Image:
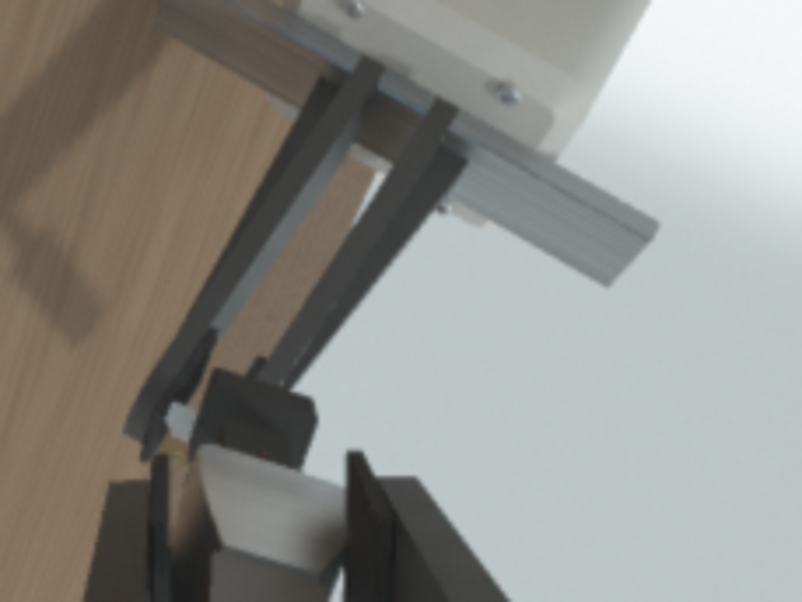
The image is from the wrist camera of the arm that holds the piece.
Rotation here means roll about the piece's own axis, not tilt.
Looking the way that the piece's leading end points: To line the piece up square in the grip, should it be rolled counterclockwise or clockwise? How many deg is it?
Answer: counterclockwise, 18 deg
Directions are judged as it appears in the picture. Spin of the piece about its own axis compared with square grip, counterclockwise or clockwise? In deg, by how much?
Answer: clockwise, 18 deg
